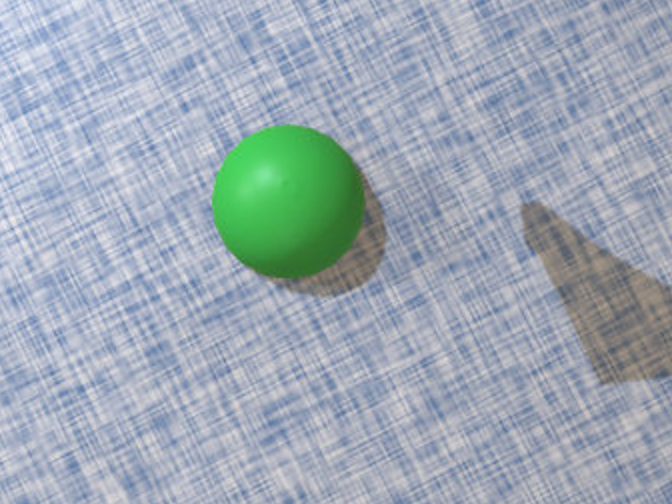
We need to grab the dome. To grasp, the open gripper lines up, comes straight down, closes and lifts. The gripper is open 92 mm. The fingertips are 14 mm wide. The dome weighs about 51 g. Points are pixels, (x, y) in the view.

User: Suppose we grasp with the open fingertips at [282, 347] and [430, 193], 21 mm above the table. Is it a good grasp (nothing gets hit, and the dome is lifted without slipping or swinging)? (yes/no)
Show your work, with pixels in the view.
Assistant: Way in: clear.
Between the pads: nothing. They close 9 mm to the side of it.
Answer: no
